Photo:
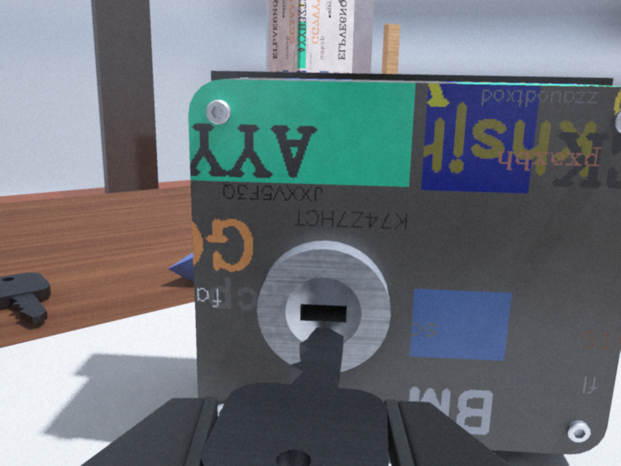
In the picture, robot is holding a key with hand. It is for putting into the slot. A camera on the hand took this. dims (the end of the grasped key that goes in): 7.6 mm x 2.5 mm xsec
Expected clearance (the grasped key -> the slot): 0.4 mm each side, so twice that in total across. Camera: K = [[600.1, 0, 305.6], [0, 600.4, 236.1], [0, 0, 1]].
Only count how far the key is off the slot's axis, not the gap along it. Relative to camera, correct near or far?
Near

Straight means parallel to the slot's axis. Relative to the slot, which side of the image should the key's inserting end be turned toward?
Left
